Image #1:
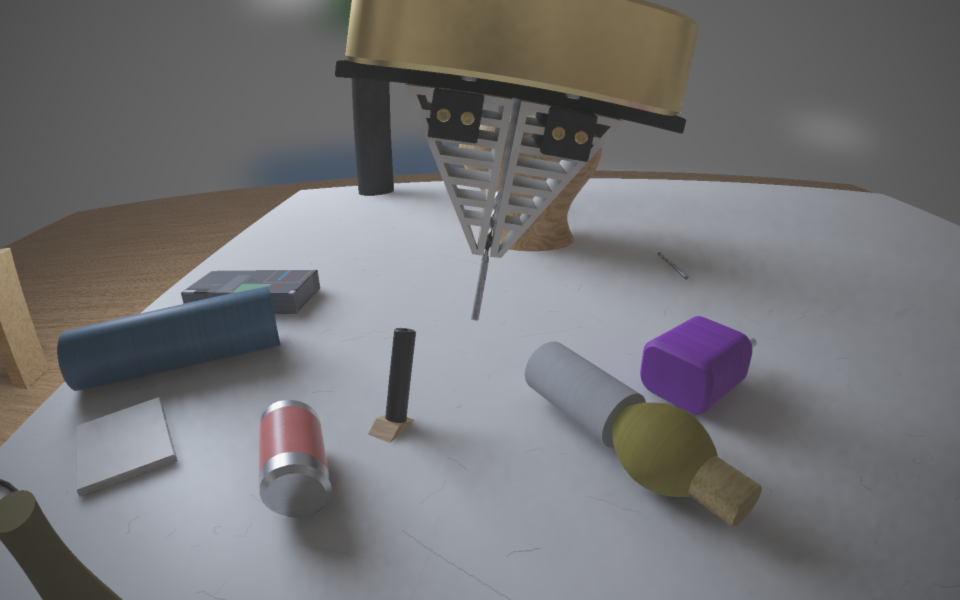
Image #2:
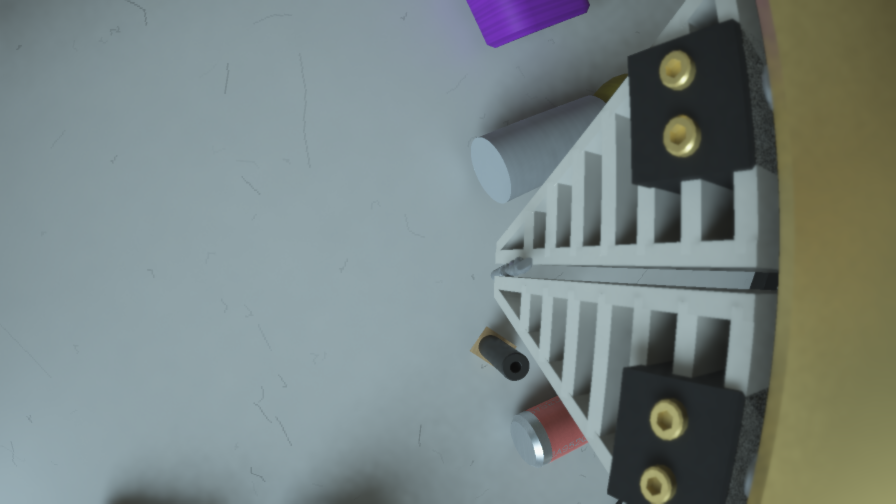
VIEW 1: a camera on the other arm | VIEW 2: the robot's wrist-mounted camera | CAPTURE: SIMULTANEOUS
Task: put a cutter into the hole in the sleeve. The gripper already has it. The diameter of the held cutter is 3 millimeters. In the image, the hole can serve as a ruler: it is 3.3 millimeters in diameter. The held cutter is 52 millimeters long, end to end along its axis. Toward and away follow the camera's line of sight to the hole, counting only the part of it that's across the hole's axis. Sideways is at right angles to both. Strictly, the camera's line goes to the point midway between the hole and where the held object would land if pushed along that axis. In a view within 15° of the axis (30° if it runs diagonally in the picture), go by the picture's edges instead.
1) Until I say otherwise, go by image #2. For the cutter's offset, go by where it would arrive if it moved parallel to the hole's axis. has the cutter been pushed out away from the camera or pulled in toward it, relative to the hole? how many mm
pulled in toward the camera, 18 mm

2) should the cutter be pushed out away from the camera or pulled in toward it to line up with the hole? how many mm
pushed out away from the camera, 18 mm

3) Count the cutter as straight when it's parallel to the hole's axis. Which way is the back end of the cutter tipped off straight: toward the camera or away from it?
The back end is tipped toward the camera.
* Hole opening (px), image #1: (405, 329)
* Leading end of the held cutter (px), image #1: (474, 320)
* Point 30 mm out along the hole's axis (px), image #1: (415, 250)
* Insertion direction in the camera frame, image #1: [-0.14, 0.98, 0.11]
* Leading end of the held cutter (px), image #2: (496, 275)
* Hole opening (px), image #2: (515, 367)
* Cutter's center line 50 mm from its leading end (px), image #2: (522, 264)
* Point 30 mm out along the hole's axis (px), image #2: (549, 393)
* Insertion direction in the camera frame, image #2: [-0.12, 0.03, 0.99]
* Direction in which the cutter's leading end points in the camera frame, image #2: [0.01, 0.08, 1.00]
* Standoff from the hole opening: 6 mm
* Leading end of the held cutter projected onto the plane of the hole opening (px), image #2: (491, 275)
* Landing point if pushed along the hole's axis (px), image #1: (472, 334)
